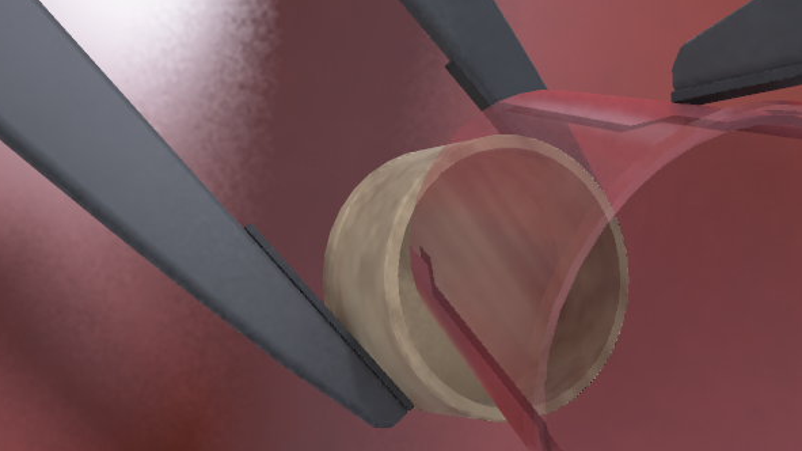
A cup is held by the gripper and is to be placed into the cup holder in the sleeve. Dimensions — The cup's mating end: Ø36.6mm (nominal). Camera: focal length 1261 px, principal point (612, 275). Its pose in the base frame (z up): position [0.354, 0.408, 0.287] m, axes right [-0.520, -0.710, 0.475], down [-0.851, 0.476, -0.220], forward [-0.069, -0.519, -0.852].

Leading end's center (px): (535, 225)
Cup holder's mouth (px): (516, 278)
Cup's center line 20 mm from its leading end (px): (619, 274)
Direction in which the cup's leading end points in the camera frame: [-0.56, -0.33, 0.76]
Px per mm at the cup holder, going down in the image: 6.3
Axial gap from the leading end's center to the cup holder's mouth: 30 mm
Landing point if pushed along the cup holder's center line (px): (425, 236)
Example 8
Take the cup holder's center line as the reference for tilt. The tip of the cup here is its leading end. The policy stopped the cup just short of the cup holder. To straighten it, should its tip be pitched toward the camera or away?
Its tip should be pitched toward the camera.
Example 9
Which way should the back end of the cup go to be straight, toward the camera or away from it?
Away from the camera, by 2.0°.
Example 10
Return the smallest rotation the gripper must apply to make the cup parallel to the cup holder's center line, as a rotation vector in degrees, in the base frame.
[10, 18, 3]
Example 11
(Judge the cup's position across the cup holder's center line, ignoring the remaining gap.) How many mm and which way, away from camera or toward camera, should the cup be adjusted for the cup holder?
16 mm away from the camera.
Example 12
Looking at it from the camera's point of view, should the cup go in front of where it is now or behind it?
behind
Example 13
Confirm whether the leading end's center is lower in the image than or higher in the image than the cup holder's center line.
Higher
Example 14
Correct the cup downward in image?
Yes
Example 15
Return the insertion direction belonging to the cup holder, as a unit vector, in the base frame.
[0.24, 0.02, -0.97]
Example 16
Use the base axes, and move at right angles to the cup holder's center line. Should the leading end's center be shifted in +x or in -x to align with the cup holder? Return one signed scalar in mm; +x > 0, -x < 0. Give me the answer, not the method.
-13
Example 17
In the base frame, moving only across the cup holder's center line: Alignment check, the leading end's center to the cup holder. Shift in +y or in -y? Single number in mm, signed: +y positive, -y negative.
-11
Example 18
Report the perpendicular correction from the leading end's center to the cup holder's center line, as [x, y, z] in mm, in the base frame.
[-12.8, -11.2, -3.3]
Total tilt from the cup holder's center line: 20.3 degrees
